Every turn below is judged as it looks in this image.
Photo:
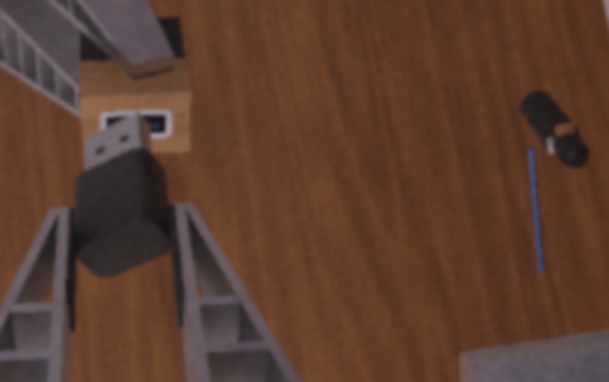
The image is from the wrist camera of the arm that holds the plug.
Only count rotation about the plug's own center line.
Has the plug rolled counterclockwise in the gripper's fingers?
Yes
